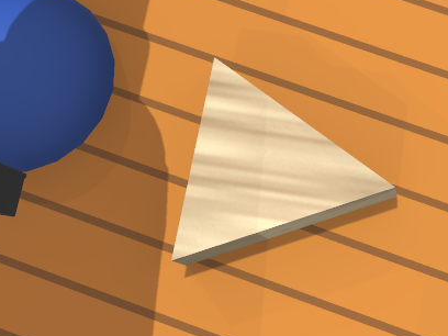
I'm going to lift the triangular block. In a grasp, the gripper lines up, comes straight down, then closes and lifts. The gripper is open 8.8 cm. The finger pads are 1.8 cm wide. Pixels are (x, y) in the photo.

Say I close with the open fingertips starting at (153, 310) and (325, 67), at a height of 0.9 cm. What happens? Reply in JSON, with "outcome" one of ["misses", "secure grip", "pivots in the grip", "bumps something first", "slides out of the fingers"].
{"outcome": "secure grip"}
